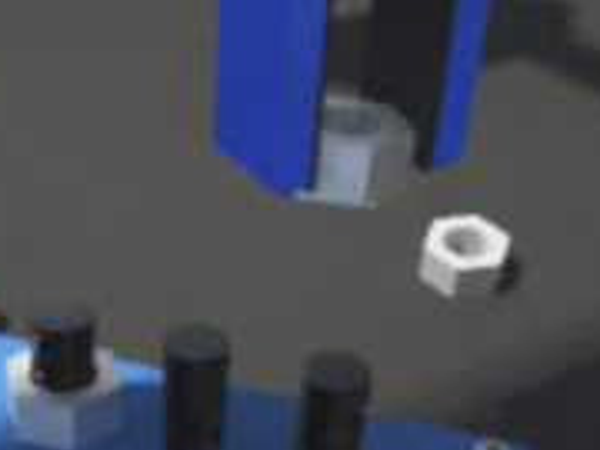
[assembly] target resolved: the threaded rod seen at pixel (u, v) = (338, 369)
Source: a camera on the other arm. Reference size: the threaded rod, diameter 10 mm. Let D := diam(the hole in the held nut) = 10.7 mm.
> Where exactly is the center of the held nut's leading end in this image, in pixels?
[340, 180]

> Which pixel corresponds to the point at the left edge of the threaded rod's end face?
[304, 364]

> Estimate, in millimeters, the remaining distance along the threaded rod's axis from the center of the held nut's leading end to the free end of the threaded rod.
21.2 mm

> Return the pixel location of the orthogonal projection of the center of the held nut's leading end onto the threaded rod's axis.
[358, 231]

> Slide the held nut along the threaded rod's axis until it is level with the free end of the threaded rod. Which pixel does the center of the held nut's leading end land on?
[322, 313]

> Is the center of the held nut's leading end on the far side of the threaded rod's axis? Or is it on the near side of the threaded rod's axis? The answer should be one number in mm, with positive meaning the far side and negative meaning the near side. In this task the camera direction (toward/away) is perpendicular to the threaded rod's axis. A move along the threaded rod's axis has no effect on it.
14.2

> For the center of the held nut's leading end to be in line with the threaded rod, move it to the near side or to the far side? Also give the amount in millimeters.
Near side, 14.2 mm

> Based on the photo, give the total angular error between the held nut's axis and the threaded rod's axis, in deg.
2 deg
